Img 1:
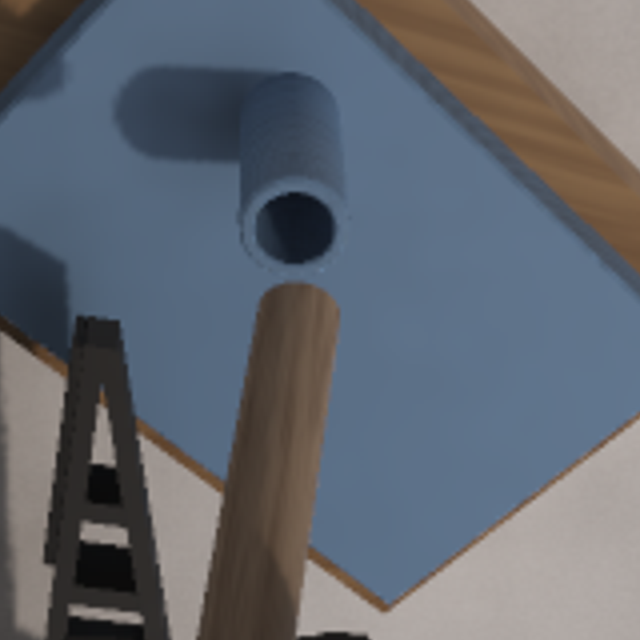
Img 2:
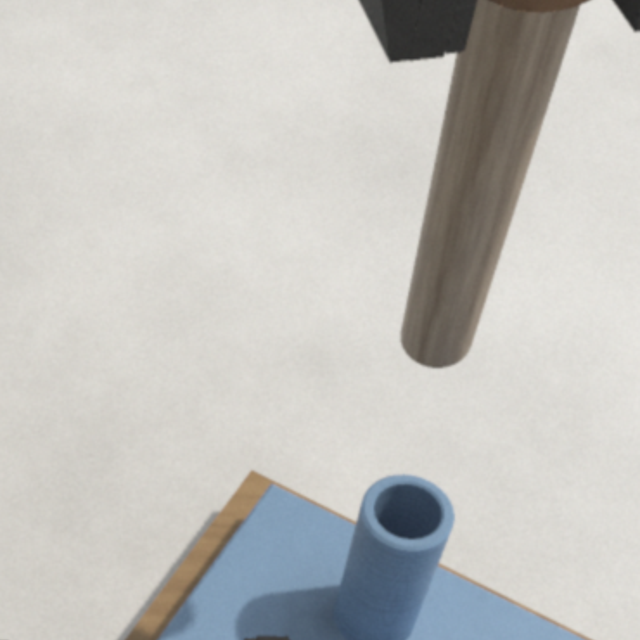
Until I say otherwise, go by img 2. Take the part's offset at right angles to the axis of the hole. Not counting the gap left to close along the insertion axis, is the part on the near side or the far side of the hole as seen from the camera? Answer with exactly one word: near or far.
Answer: far
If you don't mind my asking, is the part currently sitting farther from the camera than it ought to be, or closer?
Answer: farther
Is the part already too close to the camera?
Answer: No
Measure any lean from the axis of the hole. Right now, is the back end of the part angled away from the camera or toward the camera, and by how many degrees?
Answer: Toward the camera, 13.2 degrees
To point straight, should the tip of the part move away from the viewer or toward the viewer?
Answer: toward
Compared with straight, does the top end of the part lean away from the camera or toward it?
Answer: toward
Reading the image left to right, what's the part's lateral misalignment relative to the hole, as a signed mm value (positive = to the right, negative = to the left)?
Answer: -2.6 mm
